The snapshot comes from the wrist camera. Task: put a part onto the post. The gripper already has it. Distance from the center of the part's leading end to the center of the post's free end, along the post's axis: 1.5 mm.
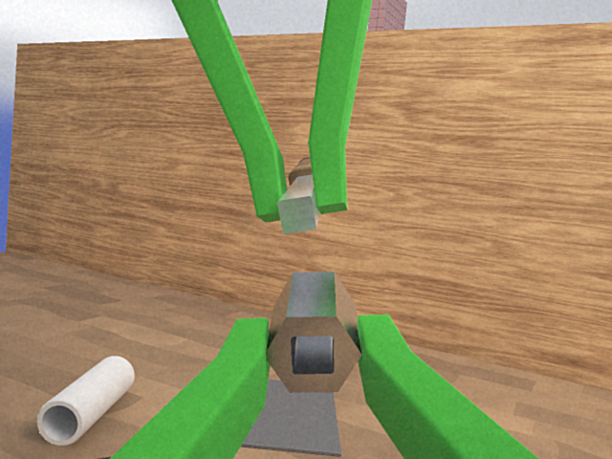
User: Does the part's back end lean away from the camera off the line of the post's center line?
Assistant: yes

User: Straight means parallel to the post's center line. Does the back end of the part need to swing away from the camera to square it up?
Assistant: No

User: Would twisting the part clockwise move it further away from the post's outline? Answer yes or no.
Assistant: Yes

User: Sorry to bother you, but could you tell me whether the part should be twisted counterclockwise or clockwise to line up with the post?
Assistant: Counterclockwise

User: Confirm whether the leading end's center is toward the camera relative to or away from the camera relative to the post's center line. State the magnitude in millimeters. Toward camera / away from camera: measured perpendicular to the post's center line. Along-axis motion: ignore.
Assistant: 22.6 mm away

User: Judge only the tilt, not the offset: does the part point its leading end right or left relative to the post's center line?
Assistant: left

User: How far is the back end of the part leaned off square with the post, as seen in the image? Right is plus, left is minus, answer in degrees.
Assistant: 4.3°
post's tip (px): [296, 215]
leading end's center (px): [314, 304]
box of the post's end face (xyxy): [276, 195, 316, 234]
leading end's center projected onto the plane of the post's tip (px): [315, 302]
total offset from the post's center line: 25.7 mm
